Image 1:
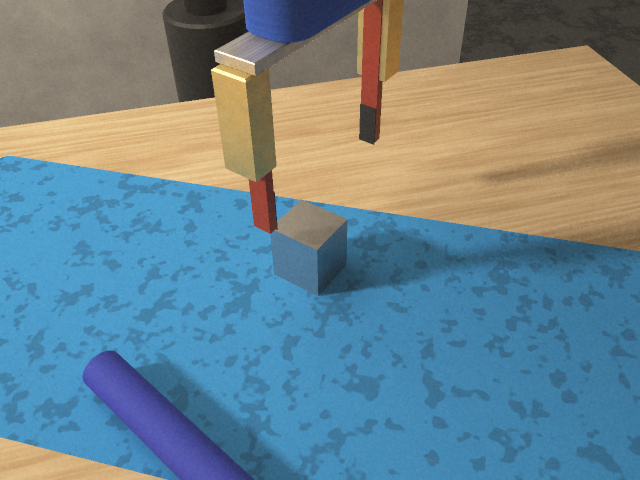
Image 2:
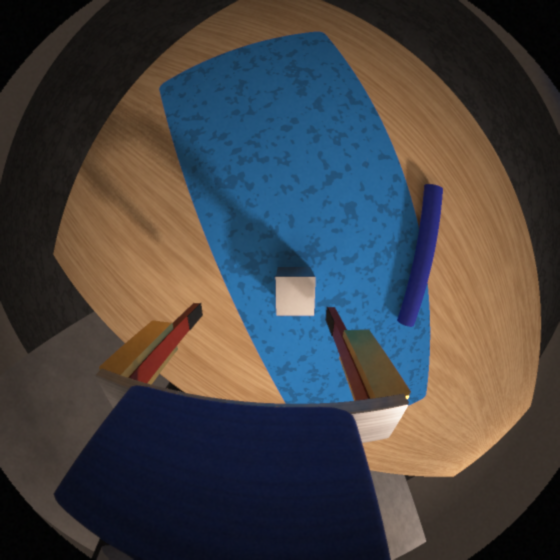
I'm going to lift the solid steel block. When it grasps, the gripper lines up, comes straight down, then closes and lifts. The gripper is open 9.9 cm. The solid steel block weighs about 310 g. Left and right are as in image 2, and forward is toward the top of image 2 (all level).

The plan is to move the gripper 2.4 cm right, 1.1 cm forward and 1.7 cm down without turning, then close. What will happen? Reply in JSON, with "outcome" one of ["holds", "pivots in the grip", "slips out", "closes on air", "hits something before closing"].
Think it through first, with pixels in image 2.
Open fingertips: (233, 289) and (349, 291)
Their height above the table: 3.2 cm
Way in: clear.
The fingers overlap it by 0.6 cm from their tips.
Width at the pads: 3.1 cm
Once gripped, the pads press on it head-on.
Weight: about 310 g
Center of mass: (294, 289), 0.3 cm horizontally from the middle of where it's gripped
The pads can hold that.
Answer: {"outcome": "holds"}

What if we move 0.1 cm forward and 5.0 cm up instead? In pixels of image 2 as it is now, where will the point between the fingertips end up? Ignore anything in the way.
(252, 347)
